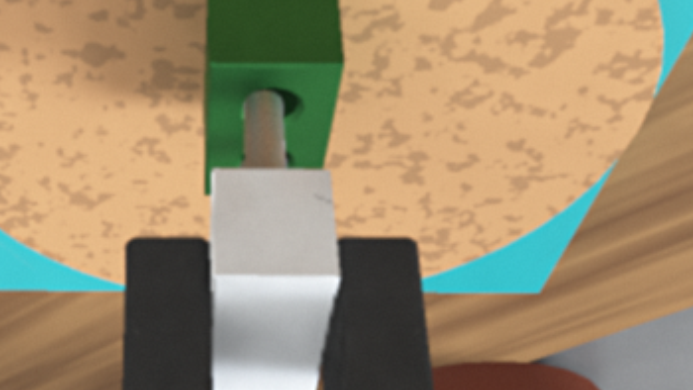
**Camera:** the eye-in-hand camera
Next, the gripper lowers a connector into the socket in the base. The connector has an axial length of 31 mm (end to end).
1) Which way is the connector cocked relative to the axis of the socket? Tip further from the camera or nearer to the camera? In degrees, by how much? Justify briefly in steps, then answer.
If it were straight, the connector would be seen about 53° from end-on
It's seen about 48° from end-on
Its rear end leans 53 - 48 = 5° nearer to the camera, so its tip points further from the camera
=> 5 deg further
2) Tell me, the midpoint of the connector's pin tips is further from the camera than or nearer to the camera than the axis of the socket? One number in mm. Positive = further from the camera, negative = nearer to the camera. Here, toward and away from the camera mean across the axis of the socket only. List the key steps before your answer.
Tip at (259, 137), socket at (268, 137)
Gap along the axis ≈ 2.5 mm
Pushed straight in, it lands at (259, 121)
Its miss has a component of 16.2 px nearer to the camera
Scale that way ≈ 4.71 px/mm
Offset = 16.2 / 4.71 = 3.4 mm
=> -3.4
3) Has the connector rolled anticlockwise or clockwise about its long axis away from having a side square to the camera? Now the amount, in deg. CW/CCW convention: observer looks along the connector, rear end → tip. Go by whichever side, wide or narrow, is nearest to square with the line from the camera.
5 deg clockwise
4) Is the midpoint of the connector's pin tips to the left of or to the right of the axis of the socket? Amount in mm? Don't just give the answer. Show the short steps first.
Tip at (259, 137), socket at (268, 137)
Gap along the axis ≈ 2.5 mm
Pushed straight in, it lands at (259, 121)
Its miss has a component of 8.7 px to the left
Scale that way ≈ 7.72 px/mm
Offset = 8.7 / 7.72 = 1.1 mm
=> 1.1 mm left
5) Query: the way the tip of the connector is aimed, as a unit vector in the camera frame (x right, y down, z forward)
[0.01, -0.82, 0.57]
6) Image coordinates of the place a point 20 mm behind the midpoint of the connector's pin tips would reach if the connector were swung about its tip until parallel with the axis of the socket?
(265, 272)
